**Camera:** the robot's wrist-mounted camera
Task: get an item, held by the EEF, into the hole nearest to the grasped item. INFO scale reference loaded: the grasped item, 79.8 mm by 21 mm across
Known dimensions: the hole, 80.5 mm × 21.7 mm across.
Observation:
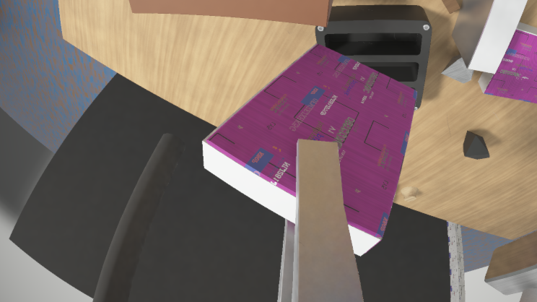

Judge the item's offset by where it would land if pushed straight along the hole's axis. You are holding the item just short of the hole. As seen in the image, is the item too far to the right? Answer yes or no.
No

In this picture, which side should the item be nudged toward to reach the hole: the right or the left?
It should be nudged toward the right.

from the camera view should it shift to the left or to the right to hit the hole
to the right

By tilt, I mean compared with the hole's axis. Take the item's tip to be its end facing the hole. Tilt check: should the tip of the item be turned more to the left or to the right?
left

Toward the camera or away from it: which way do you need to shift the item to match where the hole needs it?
Toward

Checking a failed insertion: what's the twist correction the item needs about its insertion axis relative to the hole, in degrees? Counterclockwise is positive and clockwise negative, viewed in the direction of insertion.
21°

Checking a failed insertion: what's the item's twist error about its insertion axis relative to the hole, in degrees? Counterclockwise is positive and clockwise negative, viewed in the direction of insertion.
-21°

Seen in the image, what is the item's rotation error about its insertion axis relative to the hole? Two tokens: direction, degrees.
clockwise 21

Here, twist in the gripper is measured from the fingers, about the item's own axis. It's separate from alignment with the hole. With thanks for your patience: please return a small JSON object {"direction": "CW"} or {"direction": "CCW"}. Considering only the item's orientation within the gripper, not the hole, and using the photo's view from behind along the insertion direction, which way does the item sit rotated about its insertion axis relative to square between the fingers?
{"direction": "CCW"}

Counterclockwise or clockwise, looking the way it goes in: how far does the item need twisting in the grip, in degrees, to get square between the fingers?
clockwise, 3 degrees

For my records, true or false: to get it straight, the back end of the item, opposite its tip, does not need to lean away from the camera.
False

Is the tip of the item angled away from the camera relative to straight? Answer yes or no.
yes
